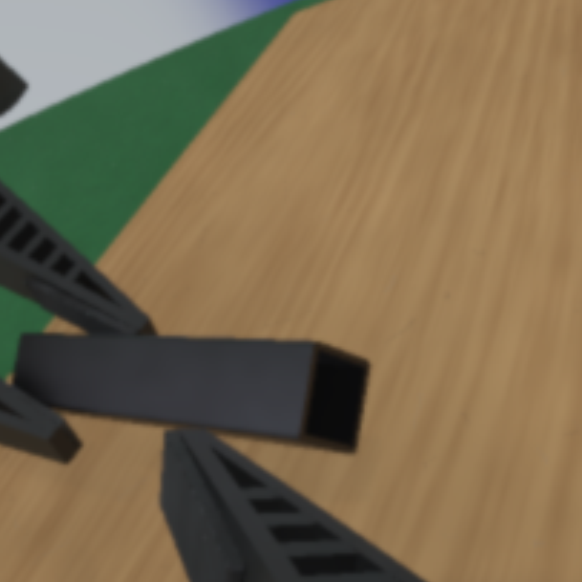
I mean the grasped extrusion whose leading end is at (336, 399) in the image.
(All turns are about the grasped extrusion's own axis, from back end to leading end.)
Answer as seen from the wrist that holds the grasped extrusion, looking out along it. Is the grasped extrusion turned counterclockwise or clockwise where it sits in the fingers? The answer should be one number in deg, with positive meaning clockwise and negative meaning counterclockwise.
29
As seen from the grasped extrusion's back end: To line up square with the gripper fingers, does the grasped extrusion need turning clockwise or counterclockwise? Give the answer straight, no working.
Counterclockwise
